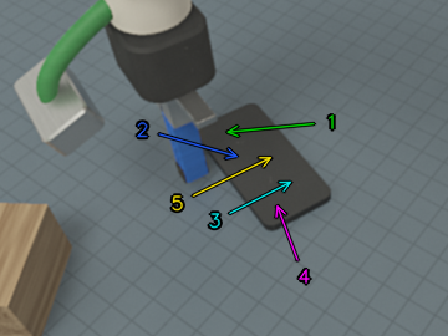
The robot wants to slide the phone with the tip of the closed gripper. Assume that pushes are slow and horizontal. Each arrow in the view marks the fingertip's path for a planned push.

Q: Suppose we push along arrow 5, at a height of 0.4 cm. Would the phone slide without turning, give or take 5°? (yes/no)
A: yes

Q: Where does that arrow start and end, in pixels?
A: From [193, 195] to [270, 157]
